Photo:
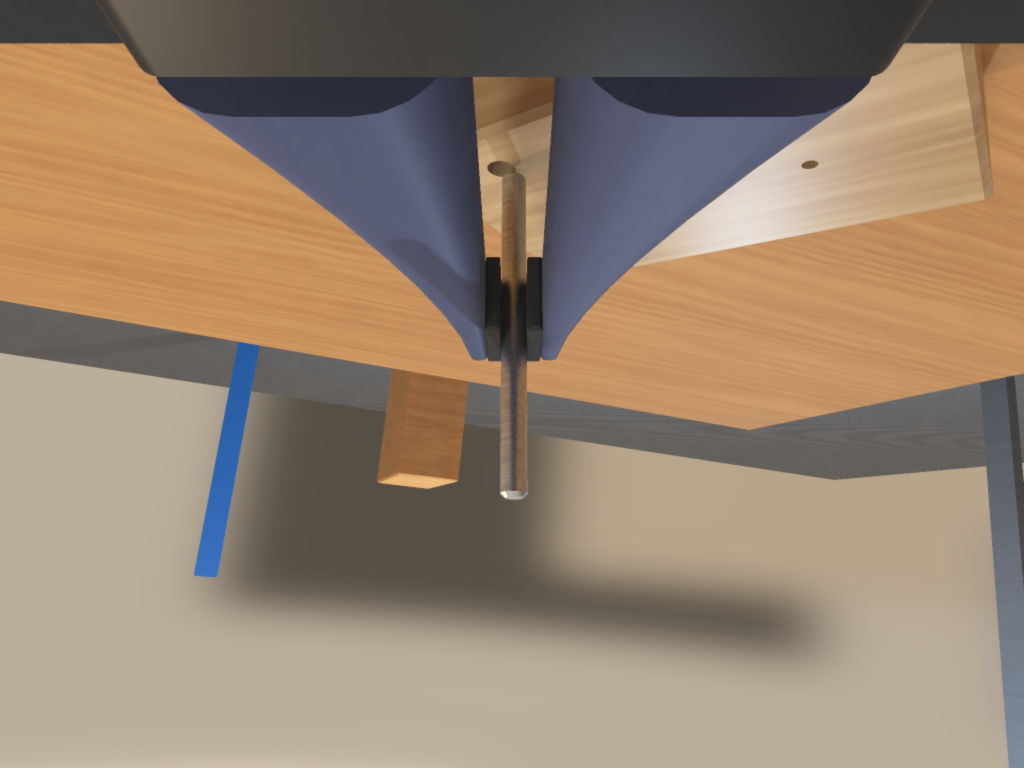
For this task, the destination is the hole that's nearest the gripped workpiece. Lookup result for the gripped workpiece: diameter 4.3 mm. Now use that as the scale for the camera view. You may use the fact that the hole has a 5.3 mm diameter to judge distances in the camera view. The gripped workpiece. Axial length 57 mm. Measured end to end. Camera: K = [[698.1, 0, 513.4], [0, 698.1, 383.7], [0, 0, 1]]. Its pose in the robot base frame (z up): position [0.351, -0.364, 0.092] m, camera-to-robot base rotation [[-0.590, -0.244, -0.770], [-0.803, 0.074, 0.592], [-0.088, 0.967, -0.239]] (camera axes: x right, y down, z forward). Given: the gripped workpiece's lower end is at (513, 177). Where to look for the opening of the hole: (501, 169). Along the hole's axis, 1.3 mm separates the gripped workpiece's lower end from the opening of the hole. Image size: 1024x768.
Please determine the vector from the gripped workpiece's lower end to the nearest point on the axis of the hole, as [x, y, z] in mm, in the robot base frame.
[1.4, 1.8, 0.0]
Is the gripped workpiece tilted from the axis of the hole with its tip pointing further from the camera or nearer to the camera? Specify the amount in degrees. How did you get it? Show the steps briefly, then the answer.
If it were straight, the gripped workpiece would be seen about 60° from end-on
It's seen about 54° from end-on
Its tail end leans 60 - 54 = 6° nearer to the camera, so its tip points further from the camera
=> 6° further
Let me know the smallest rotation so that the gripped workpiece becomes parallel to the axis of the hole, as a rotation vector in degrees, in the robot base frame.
[-7, -1, 0]
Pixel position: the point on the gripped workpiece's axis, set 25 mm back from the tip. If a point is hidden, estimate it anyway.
(513, 303)
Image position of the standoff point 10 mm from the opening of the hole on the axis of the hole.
(496, 219)
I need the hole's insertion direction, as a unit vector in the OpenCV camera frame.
[0.09, -0.97, 0.24]
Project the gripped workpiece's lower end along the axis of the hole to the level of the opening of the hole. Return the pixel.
(514, 170)
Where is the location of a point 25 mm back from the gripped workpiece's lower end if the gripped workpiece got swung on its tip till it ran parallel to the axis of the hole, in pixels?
(501, 308)
